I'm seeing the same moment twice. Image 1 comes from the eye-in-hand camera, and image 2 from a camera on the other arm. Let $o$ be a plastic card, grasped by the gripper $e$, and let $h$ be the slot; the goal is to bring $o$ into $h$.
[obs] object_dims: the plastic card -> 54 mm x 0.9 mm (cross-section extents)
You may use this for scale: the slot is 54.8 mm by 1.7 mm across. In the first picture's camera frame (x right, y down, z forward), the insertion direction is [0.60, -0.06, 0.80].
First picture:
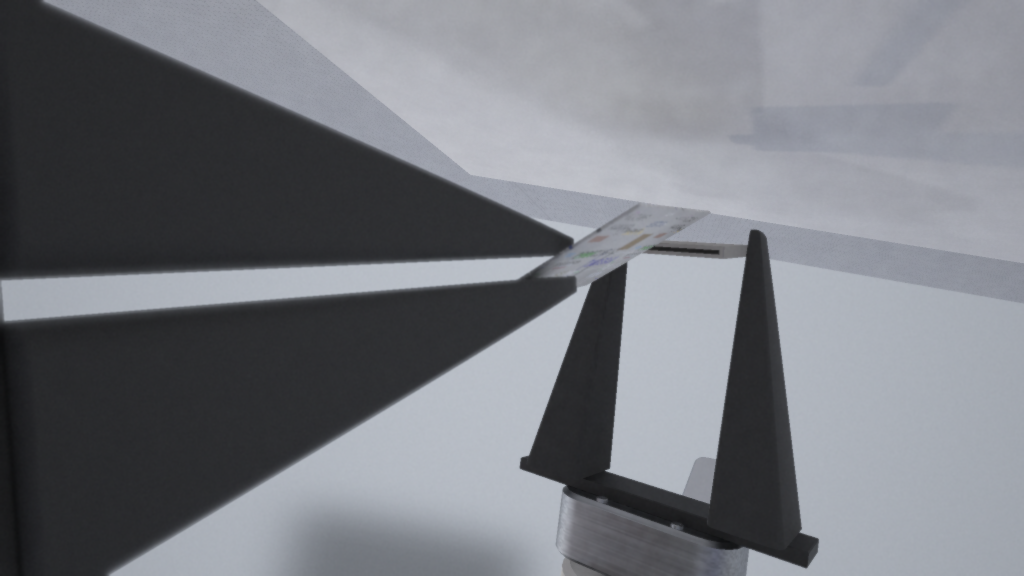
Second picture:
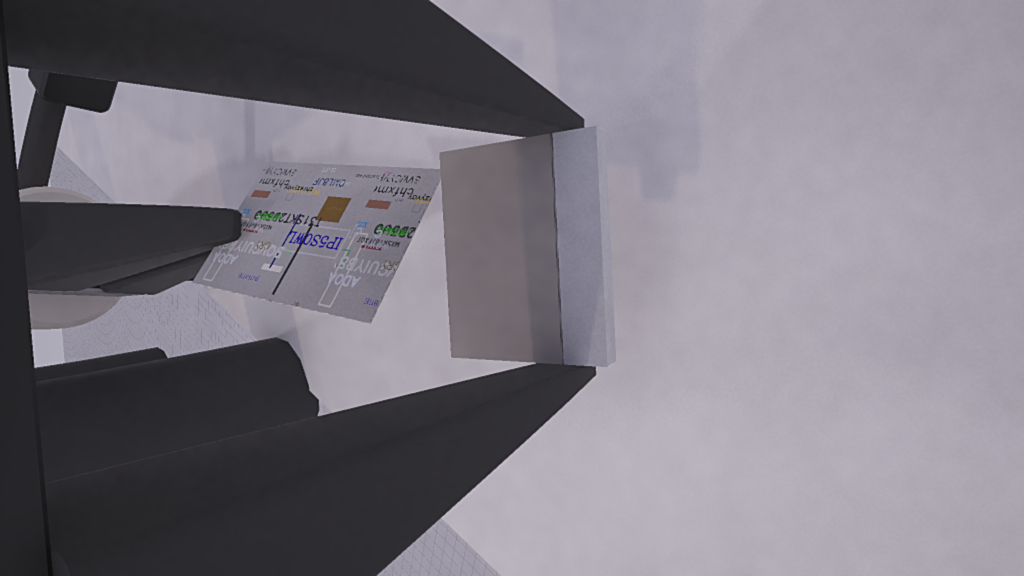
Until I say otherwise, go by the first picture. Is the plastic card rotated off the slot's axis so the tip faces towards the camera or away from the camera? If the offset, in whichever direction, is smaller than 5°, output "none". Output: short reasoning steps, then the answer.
If it were straight, the plastic card would be seen about 25° from end-on
It's seen about 16° from end-on
Its tail end leans 25 - 16 = 9° towards the camera, so its tip points away from the camera
Answer: away
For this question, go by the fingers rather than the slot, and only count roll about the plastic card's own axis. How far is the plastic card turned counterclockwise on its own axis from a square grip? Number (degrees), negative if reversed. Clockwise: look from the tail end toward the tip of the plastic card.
26
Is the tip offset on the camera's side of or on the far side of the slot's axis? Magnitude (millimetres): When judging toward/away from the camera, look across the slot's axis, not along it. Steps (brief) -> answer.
The first picture: tip at (644, 250), slot at (650, 248)
The second picture: tip at (409, 242), slot at (449, 255)
Let g be the gap along the axis, d the offset away from the first picture's camera, and s the offset downward in the first picture
s ≈ 0.7 mm
In the first picture it looks 1.9 mm out along the axis: 0.41 g + 0.91 d = 1.9
In the second picture it looks 11.5 mm out along the axis: 0.79 g + 0.06 d + 0.61 s = 11.5
Solving: g = 14.3 mm, d = -4.4 mm
Answer: camera's side, 4.4 mm
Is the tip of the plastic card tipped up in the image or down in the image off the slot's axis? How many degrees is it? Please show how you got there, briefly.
Tip at (644, 250)
50 mm back along its center line: (597, 256)
If it were straight, that would be at (575, 253)
The difference has a component of 3.8 px down in the image
At about 3.31 px/mm, that's 3.8 / 3.31 = 1.1 mm
Its tail end leans asin(1.1 / 50) = 1° that way, so its tip points up in the image
Answer: up, 1°
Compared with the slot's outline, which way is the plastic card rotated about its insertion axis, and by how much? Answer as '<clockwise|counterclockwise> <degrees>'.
counterclockwise 33
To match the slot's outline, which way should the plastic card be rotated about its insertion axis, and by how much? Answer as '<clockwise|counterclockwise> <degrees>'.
clockwise 33
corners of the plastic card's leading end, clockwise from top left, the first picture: (588, 281), (706, 212), (707, 215), (589, 283)
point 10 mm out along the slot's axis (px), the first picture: (639, 248)
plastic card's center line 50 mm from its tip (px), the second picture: (297, 228)
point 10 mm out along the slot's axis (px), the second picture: (422, 257)
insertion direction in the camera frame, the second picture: [0.85, -0.02, -0.53]
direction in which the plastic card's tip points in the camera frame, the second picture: [0.85, 0.13, -0.51]
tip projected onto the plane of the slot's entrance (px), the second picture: (447, 240)
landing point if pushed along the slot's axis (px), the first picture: (660, 249)
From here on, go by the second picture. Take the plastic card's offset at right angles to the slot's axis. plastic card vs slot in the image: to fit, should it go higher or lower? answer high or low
low
